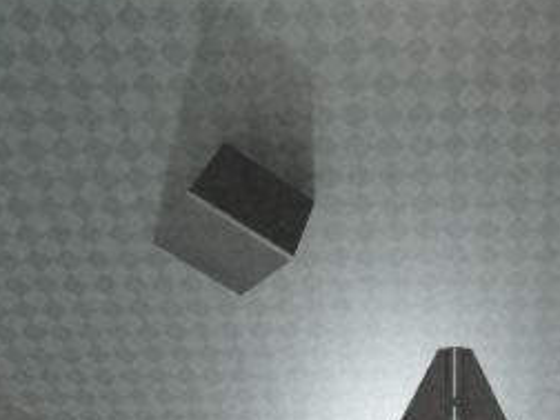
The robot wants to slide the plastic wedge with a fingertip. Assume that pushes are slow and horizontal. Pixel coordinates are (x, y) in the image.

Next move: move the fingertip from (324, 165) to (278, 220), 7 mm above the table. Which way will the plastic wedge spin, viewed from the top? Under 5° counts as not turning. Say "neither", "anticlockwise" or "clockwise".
clockwise
